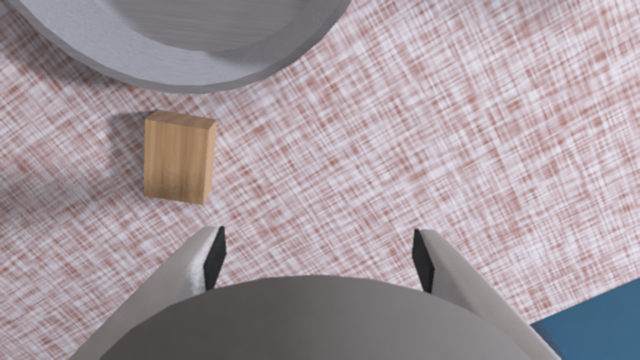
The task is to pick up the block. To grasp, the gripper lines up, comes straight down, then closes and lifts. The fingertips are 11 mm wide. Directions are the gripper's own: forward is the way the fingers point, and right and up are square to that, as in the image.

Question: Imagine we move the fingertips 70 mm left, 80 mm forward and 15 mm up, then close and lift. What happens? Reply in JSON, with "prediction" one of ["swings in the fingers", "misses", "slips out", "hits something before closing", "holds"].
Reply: {"prediction": "holds"}
